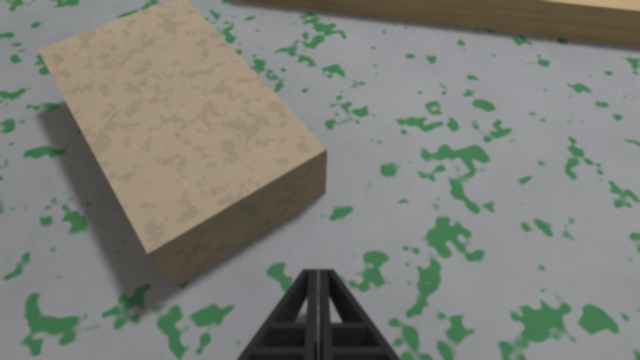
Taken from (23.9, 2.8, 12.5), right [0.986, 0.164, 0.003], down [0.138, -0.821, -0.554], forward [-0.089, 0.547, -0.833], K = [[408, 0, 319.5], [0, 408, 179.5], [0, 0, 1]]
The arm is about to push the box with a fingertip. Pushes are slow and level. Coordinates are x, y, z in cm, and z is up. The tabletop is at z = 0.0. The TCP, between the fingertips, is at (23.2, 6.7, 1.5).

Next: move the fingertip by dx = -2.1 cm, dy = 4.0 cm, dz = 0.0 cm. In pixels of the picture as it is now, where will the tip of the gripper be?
(276, 156)

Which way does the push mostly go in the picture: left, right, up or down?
up

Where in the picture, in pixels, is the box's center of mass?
(179, 120)

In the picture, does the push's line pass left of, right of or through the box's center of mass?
Right of it

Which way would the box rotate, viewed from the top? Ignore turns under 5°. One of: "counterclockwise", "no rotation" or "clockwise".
counterclockwise
